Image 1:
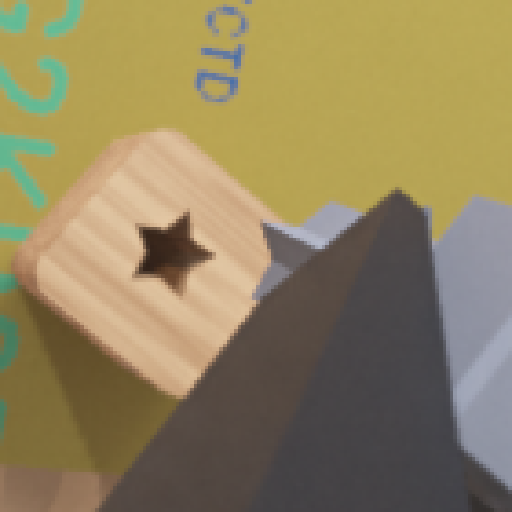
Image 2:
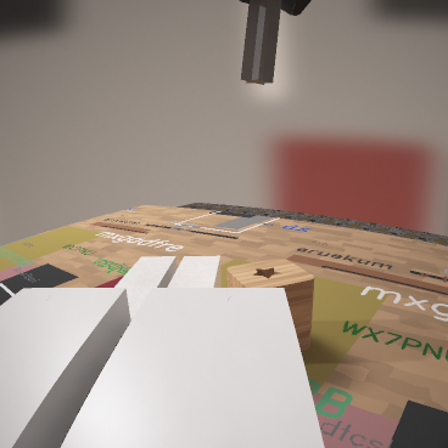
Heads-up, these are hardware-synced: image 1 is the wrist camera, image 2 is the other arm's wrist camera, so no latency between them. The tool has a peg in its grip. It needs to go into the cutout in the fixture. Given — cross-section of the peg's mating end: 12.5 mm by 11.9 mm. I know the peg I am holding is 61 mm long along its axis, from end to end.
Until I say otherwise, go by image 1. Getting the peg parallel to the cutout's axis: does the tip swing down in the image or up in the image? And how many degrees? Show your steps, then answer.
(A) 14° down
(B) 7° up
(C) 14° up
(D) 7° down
Tip at (305, 261)
30 mm back along its center line: (416, 318)
If it were straight, that would be at (405, 274)
The difference has a component of 44.4 px down in the image
At about 12.16 px/mm, that's 44.4 / 12.16 = 3.7 mm
Its rear end leans asin(3.7 / 30) = 7° that way, so its tip points up in the image
Answer: D

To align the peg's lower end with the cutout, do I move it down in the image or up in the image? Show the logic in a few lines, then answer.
Tip at (305, 261), cutout at (170, 253)
Gap along the axis ≈ 80.8 mm
Pushed straight in, it lands at (156, 242)
Its miss has a component of 11.3 px up in the image
Scale that way ≈ 6.72 px/mm
Offset = 11.3 / 6.72 = 1.7 mm
Answer: down

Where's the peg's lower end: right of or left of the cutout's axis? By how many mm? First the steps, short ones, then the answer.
Tip at (305, 261), cutout at (170, 253)
Gap along the axis ≈ 80.8 mm
Pushed straight in, it lands at (156, 242)
Its miss has a component of 15.1 px left
Scale that way ≈ 6.71 px/mm
Offset = 15.1 / 6.71 = 2.3 mm
Answer: left, 2.3 mm
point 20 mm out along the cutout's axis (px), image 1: (199, 258)
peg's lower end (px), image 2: (256, 81)
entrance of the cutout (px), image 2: (266, 272)
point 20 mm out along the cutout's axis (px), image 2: (265, 228)
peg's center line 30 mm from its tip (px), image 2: (263, 14)
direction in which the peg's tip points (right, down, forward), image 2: [-0.09, 0.90, 0.43]
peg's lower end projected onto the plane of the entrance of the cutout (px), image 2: (260, 273)

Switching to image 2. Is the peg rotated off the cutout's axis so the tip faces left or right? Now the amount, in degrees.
left, 7°

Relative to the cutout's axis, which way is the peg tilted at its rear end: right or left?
right
